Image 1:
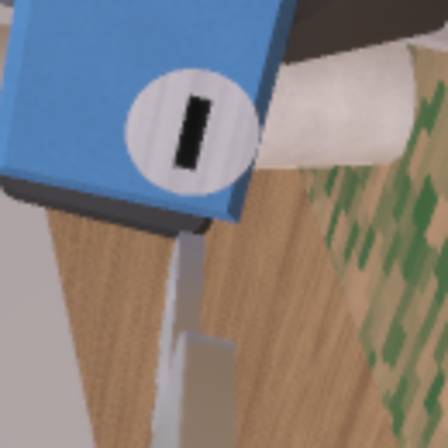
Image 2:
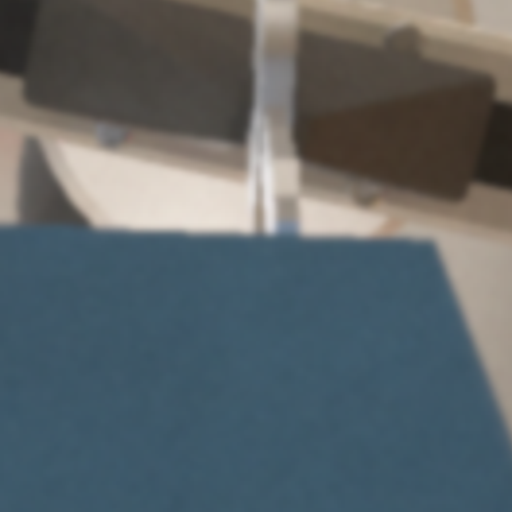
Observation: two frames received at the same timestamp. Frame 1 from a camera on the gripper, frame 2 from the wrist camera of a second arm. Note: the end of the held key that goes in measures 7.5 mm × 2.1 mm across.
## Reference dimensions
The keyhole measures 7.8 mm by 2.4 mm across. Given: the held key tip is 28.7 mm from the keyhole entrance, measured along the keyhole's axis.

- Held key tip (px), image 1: (184, 257)
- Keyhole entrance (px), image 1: (192, 133)
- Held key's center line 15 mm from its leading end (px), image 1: (177, 343)
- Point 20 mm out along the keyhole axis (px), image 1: (186, 214)
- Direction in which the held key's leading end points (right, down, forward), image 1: [0.09, -0.50, 0.86]
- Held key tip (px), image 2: (286, 235)
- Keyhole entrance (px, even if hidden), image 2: (302, 374)
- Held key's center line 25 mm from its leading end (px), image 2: (277, 153)
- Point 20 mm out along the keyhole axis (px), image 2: (289, 271)
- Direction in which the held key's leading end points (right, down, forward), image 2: [-0.03, 0.39, -0.92]
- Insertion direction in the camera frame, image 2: [-0.03, 0.39, -0.92]
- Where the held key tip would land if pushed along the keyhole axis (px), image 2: (303, 374)
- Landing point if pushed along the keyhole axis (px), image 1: (193, 133)
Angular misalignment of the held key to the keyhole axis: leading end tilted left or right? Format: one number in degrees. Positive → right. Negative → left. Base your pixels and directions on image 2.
0
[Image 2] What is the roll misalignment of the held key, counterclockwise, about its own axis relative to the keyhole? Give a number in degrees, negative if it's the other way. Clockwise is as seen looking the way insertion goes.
0
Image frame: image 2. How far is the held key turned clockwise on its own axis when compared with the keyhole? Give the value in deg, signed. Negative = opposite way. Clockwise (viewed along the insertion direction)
0
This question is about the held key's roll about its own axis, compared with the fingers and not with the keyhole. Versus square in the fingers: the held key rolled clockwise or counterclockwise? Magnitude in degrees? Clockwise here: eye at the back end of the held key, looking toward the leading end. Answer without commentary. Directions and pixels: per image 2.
11 deg clockwise
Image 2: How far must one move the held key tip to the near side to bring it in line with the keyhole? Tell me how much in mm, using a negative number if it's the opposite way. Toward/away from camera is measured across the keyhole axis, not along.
0.0
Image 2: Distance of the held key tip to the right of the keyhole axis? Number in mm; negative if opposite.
0.1
